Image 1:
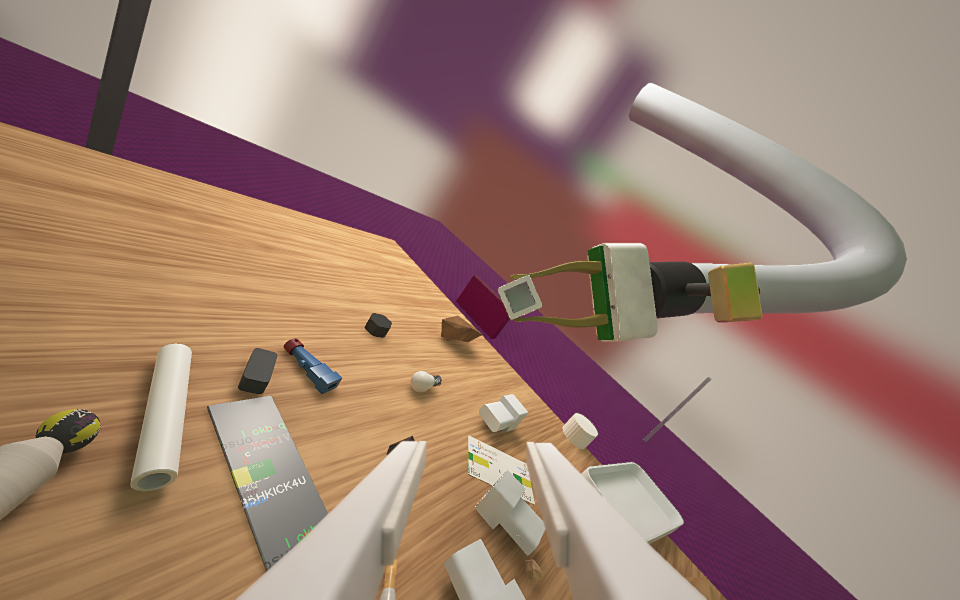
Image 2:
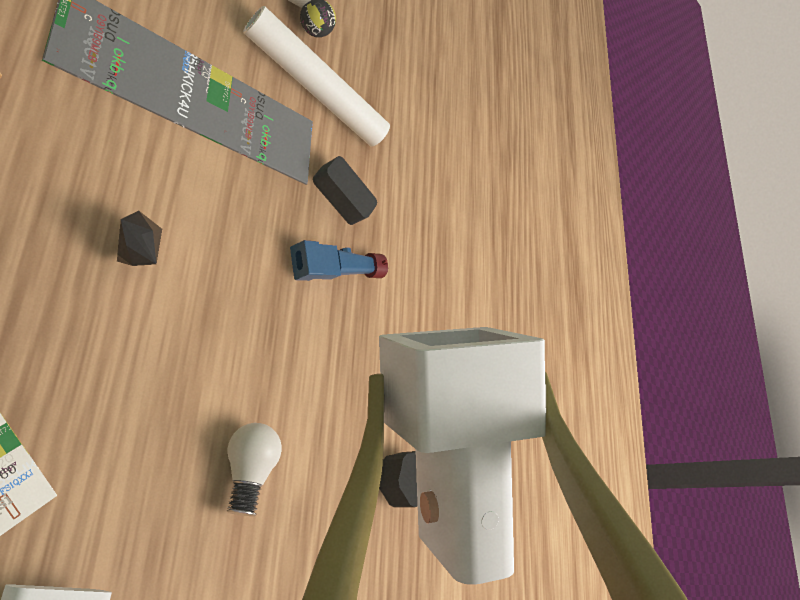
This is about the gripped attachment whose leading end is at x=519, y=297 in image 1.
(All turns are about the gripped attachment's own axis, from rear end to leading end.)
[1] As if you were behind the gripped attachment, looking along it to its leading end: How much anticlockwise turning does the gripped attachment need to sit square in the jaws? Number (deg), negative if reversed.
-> 18
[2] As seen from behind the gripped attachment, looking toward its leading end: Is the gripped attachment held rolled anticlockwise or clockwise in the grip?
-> clockwise
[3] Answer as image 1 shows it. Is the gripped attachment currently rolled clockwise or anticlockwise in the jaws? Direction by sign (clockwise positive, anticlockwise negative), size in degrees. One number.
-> -18
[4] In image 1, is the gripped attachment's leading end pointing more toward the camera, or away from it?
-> toward
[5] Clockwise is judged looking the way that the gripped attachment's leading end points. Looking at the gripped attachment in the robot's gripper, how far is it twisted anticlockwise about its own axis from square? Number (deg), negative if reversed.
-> -18
